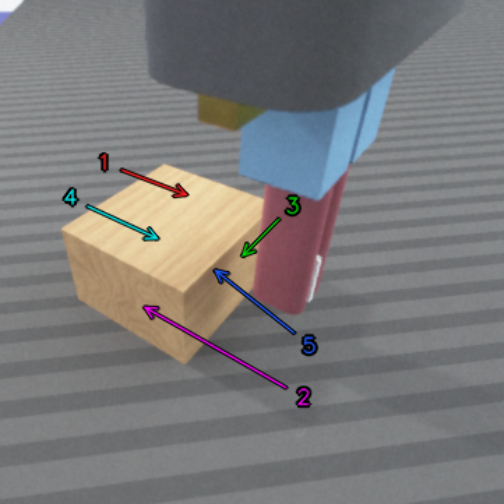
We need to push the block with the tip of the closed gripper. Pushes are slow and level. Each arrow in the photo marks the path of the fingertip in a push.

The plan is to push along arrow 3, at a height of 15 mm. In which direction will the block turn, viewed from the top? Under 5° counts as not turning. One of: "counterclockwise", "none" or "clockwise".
clockwise
